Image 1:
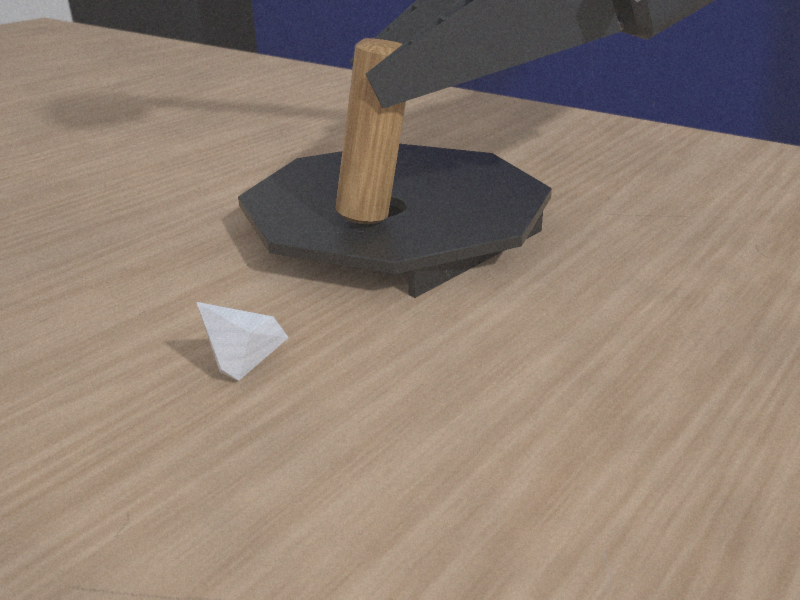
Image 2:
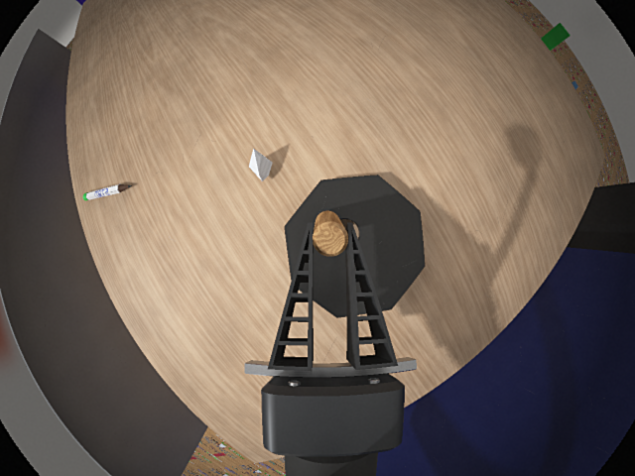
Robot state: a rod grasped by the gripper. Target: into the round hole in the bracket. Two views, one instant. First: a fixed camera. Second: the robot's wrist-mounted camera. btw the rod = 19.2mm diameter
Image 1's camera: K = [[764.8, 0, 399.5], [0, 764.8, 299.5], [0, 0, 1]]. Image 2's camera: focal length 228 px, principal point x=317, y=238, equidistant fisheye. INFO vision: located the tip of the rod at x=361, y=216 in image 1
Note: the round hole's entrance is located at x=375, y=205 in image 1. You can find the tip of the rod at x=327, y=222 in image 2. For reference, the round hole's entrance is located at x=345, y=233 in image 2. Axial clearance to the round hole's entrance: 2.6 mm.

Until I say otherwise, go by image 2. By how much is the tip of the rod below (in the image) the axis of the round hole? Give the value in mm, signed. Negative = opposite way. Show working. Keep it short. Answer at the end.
Tip at x=327, y=222, round hole at x=345, y=233
Gap along the axis ≈ 2.6 mm
Pushed straight in, it lands at x=327, y=222
Its miss has a component of 10.9 px toward the top of the picture
Scale that way ≈ 1.25 px/mm
Offset = 10.9 / 1.25 = 8.7 mm
Final answer: -8.7
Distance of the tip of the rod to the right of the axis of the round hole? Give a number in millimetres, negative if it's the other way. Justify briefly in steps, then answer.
Tip at x=327, y=222, round hole at x=345, y=233
Gap along the axis ≈ 2.6 mm
Pushed straight in, it lands at x=327, y=222
Its miss has a component of 17.7 px to the left
Scale that way ≈ 1.25 px/mm
Offset = 17.7 / 1.25 = 14.2 mm
Final answer: -14.2
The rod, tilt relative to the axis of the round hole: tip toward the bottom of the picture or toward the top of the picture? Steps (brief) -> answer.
Tip at x=327, y=222
50 mm back along its center line: x=329, y=235
If it were straight, that would be at x=331, y=219
The difference has a component of 16.0 px toward the bottom of the picture
At about 1.76 px/mm, that's 16.0 / 1.76 = 9.1 mm
Its back end leans asin(9.1 / 50) = 10° that way, so its tip points toward the top of the picture
Final answer: Up
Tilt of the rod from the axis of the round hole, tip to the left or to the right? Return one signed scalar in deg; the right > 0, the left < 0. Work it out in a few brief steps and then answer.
Tip at x=327, y=222
50 mm back along its center line: x=329, y=235
If it were straight, that would be at x=331, y=219
The difference has a component of 1.0 px to the left
At about 1.76 px/mm, that's 1.0 / 1.76 = 0.6 mm
Its back end leans asin(0.6 / 50) = 1° that way, so its tip points to the right
Final answer: 1
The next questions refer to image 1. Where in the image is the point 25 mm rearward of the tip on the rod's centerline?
x=370, y=149
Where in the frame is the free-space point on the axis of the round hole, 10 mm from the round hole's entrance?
x=373, y=180
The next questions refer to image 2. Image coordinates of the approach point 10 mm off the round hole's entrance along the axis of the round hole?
x=346, y=234
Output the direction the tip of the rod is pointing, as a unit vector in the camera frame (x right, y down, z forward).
[0.02, -0.22, 0.98]
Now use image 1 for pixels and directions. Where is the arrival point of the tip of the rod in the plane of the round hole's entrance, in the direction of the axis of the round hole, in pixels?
x=361, y=222
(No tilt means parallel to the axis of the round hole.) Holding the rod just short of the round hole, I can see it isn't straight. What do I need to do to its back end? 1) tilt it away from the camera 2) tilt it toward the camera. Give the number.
2
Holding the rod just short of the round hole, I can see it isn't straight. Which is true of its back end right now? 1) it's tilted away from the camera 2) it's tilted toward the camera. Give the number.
1
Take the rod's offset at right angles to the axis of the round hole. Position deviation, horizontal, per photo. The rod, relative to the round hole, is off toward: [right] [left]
Left
